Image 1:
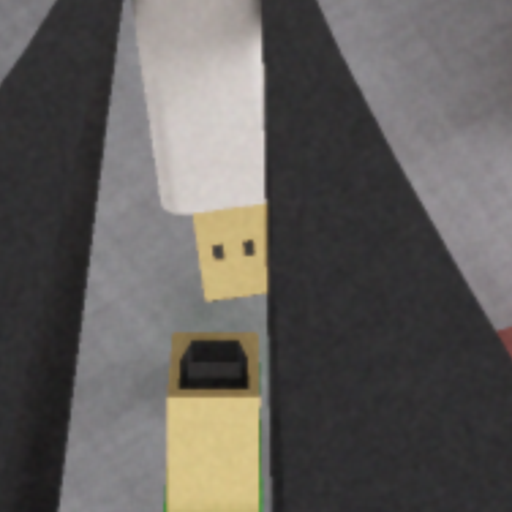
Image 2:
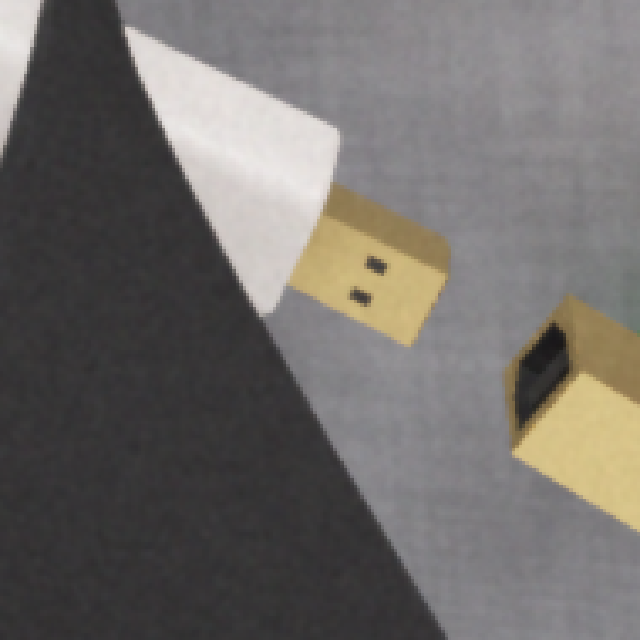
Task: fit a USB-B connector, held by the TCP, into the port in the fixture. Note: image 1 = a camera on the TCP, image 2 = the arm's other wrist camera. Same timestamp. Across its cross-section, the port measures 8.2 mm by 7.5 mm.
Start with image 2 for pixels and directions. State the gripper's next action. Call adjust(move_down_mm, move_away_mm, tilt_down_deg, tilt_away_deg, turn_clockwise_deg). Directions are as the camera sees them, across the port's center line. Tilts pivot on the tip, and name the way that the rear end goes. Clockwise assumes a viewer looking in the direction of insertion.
adjust(1.5, 3.5, -4, -8, 0)
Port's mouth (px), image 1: (214, 363)
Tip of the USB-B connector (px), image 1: (240, 278)
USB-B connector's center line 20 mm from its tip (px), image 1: (216, 112)
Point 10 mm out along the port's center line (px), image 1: (214, 287)
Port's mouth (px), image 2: (540, 371)
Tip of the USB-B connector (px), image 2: (433, 286)
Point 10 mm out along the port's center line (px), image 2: (441, 312)
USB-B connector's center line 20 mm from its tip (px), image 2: (223, 181)
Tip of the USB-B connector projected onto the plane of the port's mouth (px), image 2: (563, 365)
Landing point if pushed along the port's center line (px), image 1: (240, 377)
